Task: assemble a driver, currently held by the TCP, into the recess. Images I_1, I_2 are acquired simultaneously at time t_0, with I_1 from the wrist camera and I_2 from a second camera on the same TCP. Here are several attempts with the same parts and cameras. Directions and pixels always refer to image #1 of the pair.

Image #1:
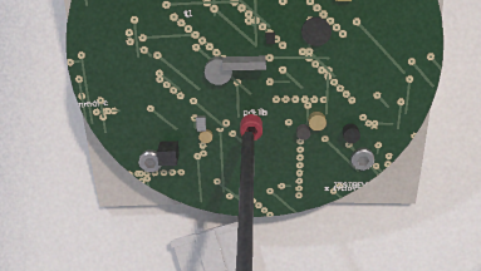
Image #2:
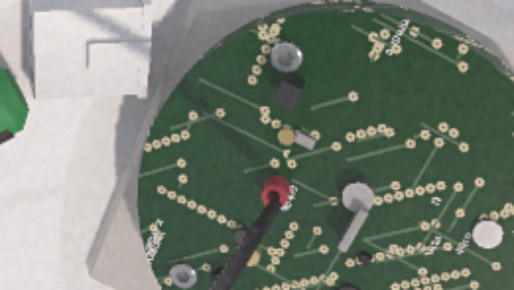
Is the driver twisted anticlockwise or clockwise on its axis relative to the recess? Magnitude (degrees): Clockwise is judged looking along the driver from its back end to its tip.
Clockwise, 3°

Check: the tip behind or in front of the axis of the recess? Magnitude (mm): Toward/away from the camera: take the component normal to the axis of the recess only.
In front, 0.8 mm

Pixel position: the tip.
(248, 135)

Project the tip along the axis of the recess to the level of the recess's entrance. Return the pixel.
(248, 128)

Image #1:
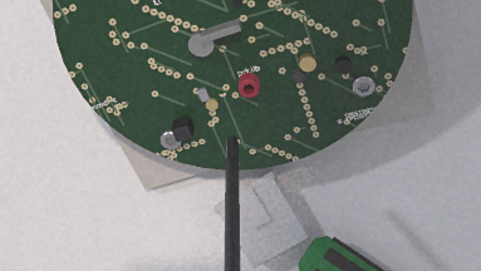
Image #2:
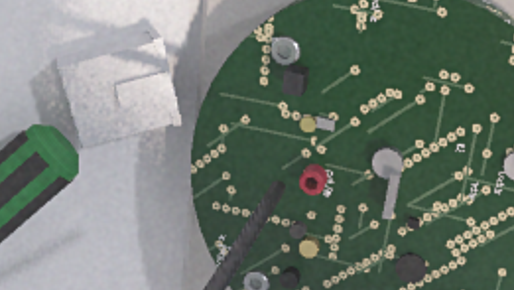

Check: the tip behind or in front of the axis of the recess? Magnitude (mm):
Behind, 5.5 mm

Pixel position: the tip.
(232, 139)

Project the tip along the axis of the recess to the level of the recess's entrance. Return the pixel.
(234, 106)

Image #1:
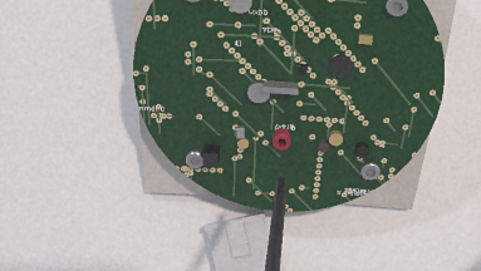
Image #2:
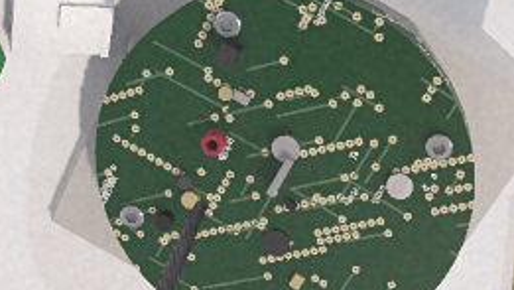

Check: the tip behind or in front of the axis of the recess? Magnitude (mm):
In front, 5.7 mm

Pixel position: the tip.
(281, 181)

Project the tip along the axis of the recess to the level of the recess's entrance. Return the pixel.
(282, 127)

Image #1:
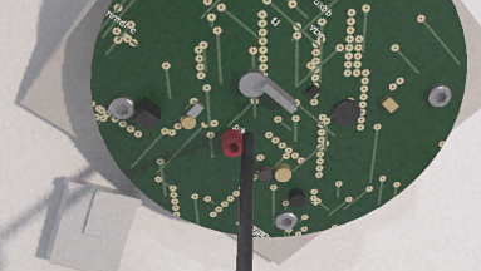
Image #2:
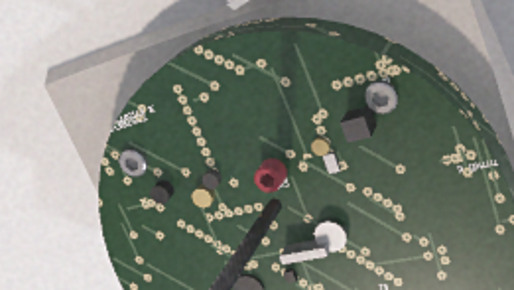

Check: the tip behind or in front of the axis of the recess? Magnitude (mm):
In front, 3.5 mm

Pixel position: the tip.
(248, 135)

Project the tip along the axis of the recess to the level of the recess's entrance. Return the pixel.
(248, 135)
